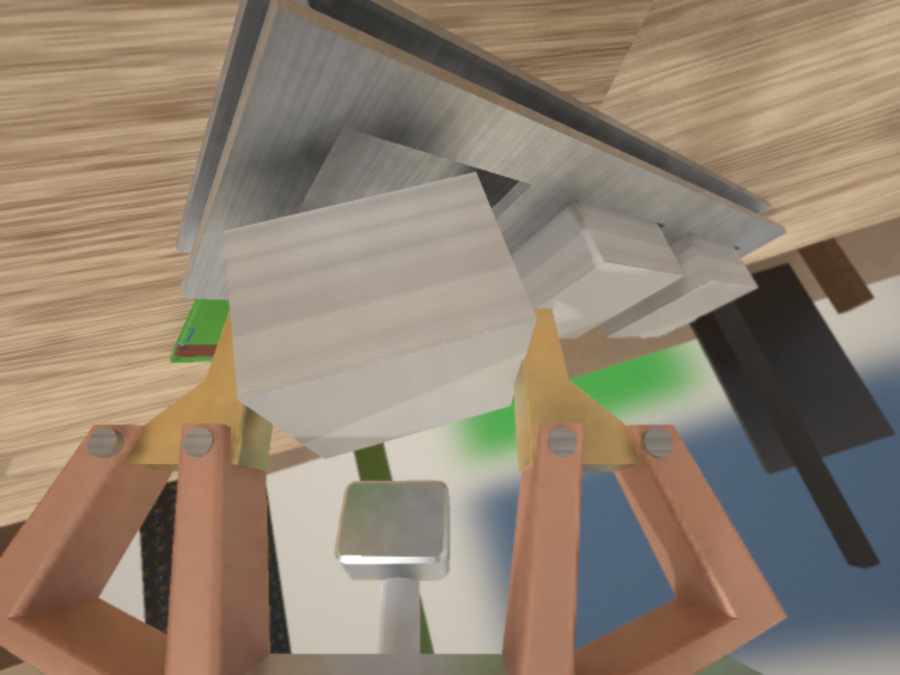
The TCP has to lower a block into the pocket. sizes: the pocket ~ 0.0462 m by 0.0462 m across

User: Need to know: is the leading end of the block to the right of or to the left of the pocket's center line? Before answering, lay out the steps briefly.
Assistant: Leading end at (375, 271), pocket at (395, 231)
Gap along the axis ≈ 10.8 mm
Pushed straight in, it lands at (364, 229)
Its miss has a component of 29.3 px left
Scale that way ≈ 4.5 px/mm
Offset = 29.3 / 4.5 = 6.5 mm
Final answer: Left
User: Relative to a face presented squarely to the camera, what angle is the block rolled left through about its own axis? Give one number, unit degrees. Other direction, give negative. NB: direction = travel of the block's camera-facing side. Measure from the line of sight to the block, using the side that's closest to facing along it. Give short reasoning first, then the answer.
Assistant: Across its leading end, its midline runs from (272, 297) to (473, 247)
Square to the camera, that would run from (271, 295) to (473, 249)
So it's rolled about 2° left
Final answer: 2
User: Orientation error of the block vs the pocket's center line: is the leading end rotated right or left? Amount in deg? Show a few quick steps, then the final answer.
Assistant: Leading end at (375, 271)
30 mm back along its center line: (408, 403)
If it were straight, that would be at (411, 406)
The difference has a component of 1.3 px left
At about 5.4 px/mm, that's 1.3 / 5.4 = 0.2 mm
Its rear end leans asin(0.2 / 30) = 0° that way
Final answer: 0°
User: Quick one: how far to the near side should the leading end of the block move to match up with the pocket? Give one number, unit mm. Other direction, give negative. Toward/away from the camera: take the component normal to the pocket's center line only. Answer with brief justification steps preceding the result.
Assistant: Leading end at (375, 271), pocket at (395, 231)
Gap along the axis ≈ 10.8 mm
Pushed straight in, it lands at (364, 229)
Its miss has a component of 9.7 px to the near side
Scale that way ≈ 2.59 px/mm
Offset = 9.7 / 2.59 = 3.7 mm
Final answer: -3.7
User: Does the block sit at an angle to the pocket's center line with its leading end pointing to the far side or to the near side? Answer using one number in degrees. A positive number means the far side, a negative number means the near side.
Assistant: 5
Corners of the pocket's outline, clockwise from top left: (342, 127), (532, 184), (423, 288), (261, 277)
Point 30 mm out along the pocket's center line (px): (430, 351)
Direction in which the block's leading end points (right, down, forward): [-0.28, -0.86, 0.42]
